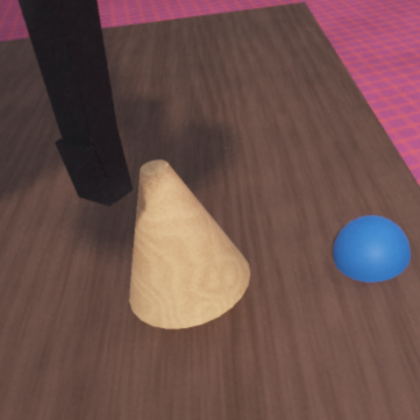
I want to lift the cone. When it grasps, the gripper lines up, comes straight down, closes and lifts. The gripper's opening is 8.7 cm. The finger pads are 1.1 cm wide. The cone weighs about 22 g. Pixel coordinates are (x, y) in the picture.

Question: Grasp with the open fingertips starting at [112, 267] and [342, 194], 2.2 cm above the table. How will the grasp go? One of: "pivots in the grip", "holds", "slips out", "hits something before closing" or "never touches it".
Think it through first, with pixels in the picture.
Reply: Way in: clear.
The fingers overlap it by 3.1 cm from their tips.
Width at the pads: 2.9 cm
Once gripped, the pads press on it about 20° from head-on.
Weight: about 22 g
Center of mass: [180, 250], 0.5 cm horizontally from the middle of where it's gripped
The pads can hold that.
Answer: holds
